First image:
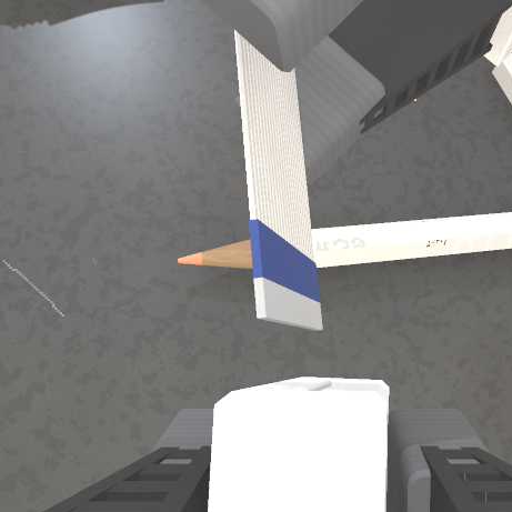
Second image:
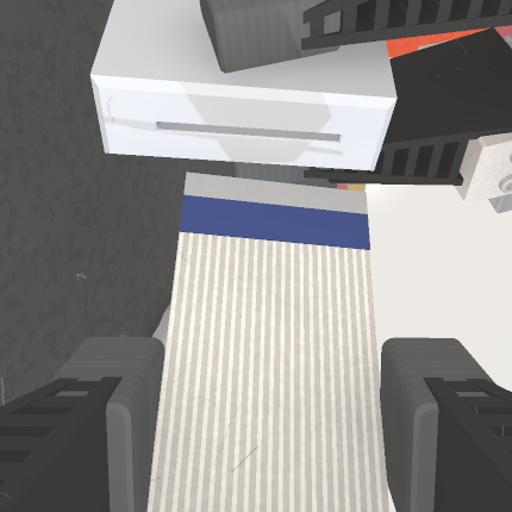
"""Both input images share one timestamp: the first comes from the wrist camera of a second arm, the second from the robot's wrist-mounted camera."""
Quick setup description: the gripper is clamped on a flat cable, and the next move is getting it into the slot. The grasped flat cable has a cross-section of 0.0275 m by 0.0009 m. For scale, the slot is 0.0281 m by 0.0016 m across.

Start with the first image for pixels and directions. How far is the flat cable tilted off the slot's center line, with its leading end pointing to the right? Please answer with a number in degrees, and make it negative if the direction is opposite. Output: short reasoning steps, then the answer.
Leading end at [296, 325]
30 mm back along its center line: [274, 97]
If it were straight, that would be at [306, 94]
The difference has a component of 31.5 px to the left
At about 7.66 px/mm, that's 31.5 / 7.66 = 4.1 mm
Its rear end leans asin(4.1 / 30) = 8° that way, so its leading end points to the right
Answer: 8
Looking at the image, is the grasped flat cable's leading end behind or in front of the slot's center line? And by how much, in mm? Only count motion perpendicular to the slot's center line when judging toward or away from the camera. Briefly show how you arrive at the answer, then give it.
The first image: leading end at [296, 325], slot at [326, 384]
The second image: leading end at [277, 184], slot at [249, 133]
Let g be the gap along the axis, d the offset away from the first image's camera, and s the offset to the right in the first image
s ≈ -4.0 mm
In the first image it looks 7.0 mm out along the axis: 1.0 g + 0.05 d = 7.0
In the second image it looks 4.6 mm across the axis (right is positive): -0.99 d - 0.12 s = 4.6
Solving: g = 7.2 mm, d = -4.2 mm
Answer: in front, 4.2 mm
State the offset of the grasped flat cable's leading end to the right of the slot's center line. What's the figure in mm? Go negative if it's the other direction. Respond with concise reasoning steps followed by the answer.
Leading end at [296, 325], slot at [326, 384]
Gap along the axis ≈ 7.2 mm
Pushed straight in, it lands at [294, 384]
Its miss has a component of 31.9 px to the left
Scale that way ≈ 8.03 px/mm
Offset = 31.9 / 8.03 = 4.0 mm
Answer: -4.0
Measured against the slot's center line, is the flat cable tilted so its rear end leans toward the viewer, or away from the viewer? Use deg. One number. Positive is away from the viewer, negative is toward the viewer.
1
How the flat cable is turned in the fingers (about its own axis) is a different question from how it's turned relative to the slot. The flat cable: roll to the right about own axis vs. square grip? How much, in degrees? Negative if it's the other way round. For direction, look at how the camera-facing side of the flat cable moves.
-9
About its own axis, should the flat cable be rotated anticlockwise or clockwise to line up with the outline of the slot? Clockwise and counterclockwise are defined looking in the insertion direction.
anticlockwise
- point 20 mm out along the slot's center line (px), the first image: [331, 232]
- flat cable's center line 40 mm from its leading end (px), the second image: [272, 470]
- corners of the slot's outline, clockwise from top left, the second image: [156, 122], [340, 135], [338, 142], [157, 130]
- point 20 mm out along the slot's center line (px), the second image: [244, 236]
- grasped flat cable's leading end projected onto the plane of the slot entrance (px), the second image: [277, 150]
